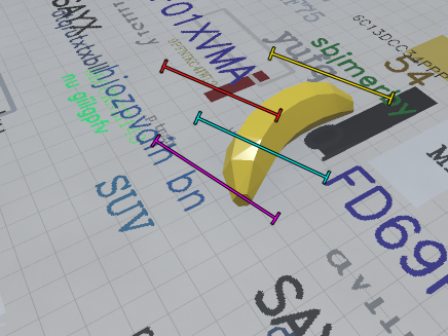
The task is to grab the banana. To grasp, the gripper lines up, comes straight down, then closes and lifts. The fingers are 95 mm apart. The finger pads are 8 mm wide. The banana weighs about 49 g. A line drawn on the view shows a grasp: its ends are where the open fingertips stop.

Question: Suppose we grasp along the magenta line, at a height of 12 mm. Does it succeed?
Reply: No
